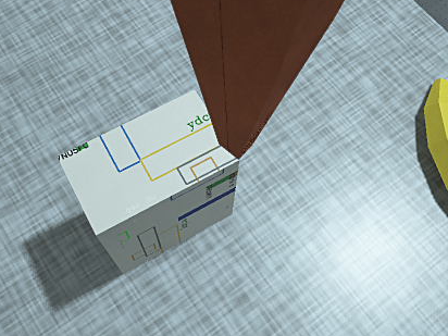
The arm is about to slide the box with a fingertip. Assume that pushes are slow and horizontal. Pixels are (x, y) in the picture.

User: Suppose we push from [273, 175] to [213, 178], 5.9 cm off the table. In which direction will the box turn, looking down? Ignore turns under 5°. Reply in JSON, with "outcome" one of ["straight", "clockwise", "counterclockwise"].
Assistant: {"outcome": "straight"}
